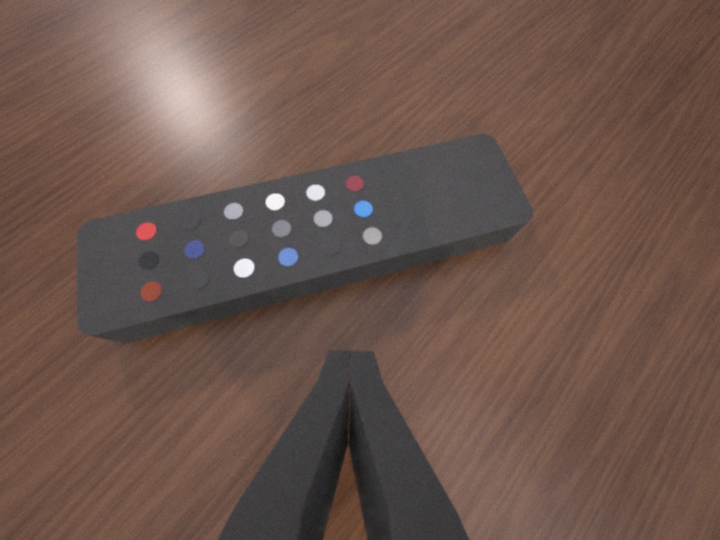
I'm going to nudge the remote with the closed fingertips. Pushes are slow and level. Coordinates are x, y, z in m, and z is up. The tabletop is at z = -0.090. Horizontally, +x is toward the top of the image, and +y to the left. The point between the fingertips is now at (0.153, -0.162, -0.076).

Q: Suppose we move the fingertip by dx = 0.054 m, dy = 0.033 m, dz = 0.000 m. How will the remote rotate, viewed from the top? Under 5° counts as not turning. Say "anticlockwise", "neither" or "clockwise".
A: clockwise
